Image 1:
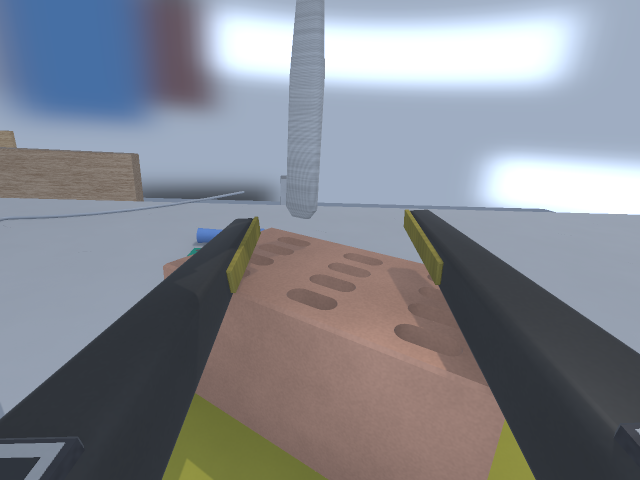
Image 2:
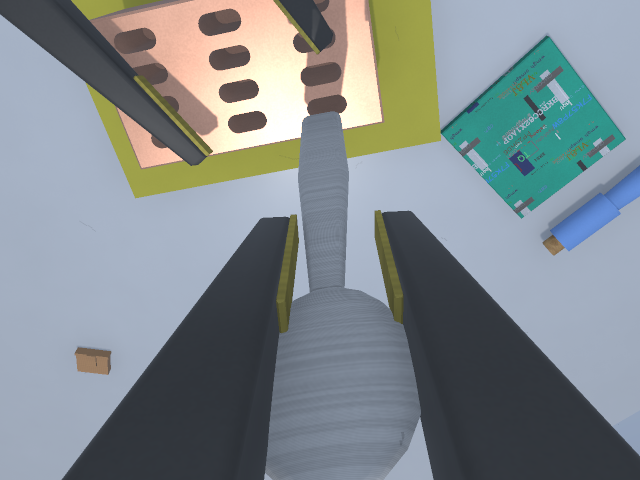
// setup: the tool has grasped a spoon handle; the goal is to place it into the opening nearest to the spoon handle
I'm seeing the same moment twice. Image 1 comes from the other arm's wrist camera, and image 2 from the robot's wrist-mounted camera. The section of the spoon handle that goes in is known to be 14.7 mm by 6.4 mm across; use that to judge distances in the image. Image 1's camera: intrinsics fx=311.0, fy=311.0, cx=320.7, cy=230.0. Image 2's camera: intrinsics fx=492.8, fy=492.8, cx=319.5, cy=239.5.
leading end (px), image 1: (300, 216)
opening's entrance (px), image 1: (293, 241)
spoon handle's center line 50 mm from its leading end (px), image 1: (306, 90)
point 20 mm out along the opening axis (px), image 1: (295, 196)
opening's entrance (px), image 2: (326, 106)
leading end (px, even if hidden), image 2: (321, 118)
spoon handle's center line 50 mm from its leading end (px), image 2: (323, 170)
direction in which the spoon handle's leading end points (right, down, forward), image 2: [-0.01, -0.51, 0.86]
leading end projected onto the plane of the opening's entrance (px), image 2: (321, 110)
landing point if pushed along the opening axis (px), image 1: (299, 242)

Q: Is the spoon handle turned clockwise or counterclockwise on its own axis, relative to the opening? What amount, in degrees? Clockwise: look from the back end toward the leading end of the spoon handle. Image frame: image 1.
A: clockwise, 1°

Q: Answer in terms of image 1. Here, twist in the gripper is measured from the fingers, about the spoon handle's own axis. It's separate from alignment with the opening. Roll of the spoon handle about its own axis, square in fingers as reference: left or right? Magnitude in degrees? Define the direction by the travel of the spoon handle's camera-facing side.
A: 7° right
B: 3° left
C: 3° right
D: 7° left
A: A

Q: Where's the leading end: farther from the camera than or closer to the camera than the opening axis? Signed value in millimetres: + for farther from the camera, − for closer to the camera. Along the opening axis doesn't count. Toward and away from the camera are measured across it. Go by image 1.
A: -0.6
